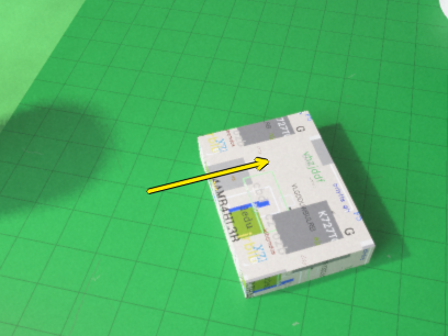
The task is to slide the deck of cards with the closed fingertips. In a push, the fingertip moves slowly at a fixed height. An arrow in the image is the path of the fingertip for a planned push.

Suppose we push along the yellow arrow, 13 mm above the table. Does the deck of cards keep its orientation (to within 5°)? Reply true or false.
false
